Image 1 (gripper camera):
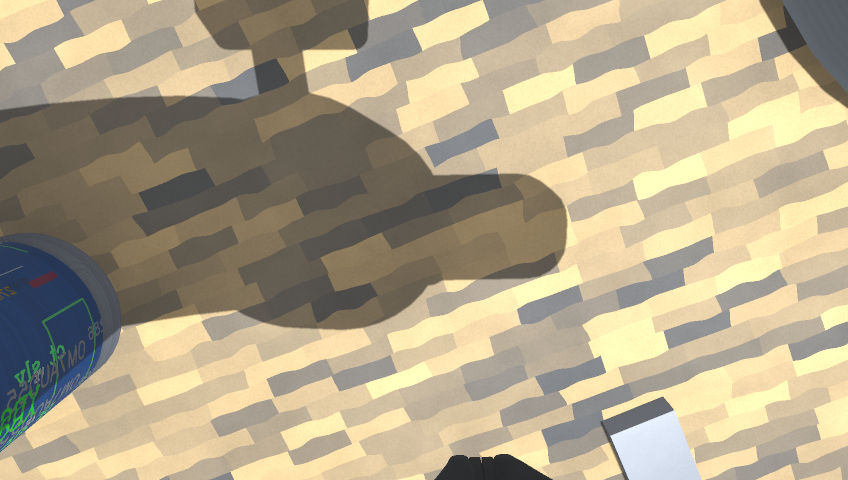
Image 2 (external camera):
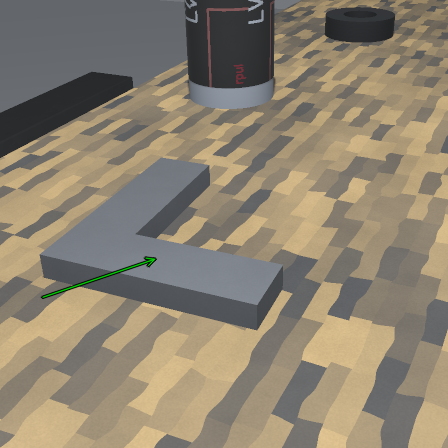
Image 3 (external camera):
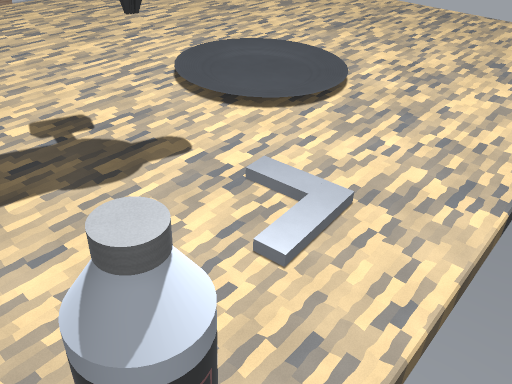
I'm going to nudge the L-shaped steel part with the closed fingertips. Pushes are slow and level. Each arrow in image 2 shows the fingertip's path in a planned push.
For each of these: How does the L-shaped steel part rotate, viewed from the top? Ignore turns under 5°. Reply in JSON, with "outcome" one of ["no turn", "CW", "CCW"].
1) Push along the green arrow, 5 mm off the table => {"outcome": "CCW"}
